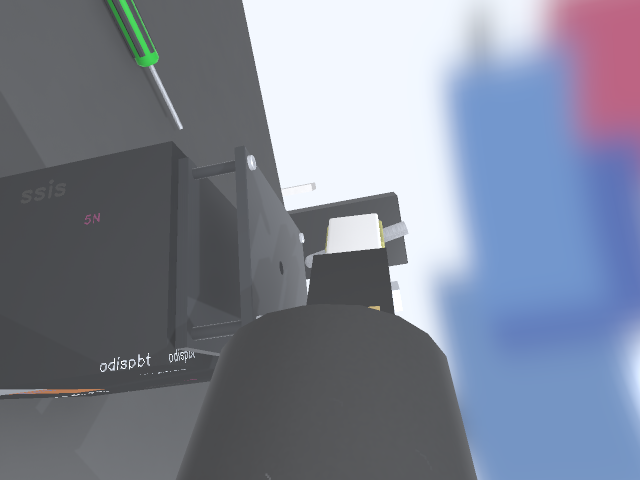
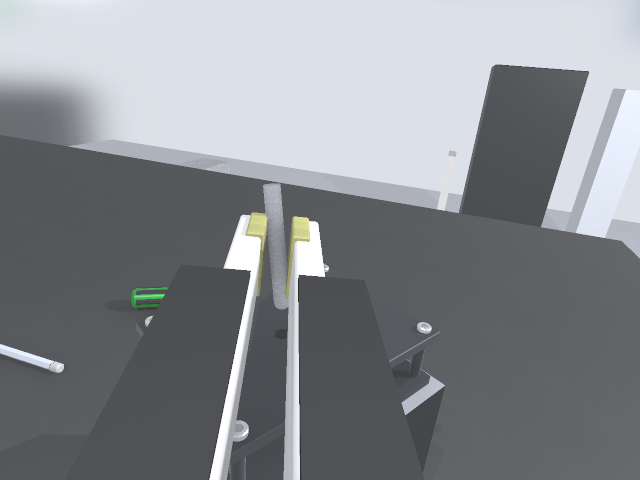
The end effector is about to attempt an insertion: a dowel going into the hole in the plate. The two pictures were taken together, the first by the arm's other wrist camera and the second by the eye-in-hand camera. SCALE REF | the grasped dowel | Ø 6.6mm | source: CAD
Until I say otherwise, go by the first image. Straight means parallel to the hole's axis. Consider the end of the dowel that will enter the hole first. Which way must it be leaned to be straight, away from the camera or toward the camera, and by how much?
Away from the camera, 1.9°
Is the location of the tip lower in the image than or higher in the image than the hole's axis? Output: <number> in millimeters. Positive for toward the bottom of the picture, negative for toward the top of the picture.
0
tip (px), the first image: (305, 263)
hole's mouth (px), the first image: (281, 267)
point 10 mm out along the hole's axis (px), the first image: (301, 264)
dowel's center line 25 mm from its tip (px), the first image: (353, 246)
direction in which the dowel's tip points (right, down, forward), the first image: [-0.94, 0.34, 0.09]
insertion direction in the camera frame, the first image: [-0.98, 0.17, 0.13]
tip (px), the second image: (282, 308)
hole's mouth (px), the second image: (281, 333)
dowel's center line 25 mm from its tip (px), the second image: (277, 251)
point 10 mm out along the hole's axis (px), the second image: (282, 313)
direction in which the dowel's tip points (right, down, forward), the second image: [0.06, 0.96, 0.26]
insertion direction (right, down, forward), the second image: [-0.08, 0.92, 0.38]
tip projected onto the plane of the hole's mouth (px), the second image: (281, 333)
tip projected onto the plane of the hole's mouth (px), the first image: (281, 267)
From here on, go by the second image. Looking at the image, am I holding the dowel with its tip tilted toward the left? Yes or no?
No
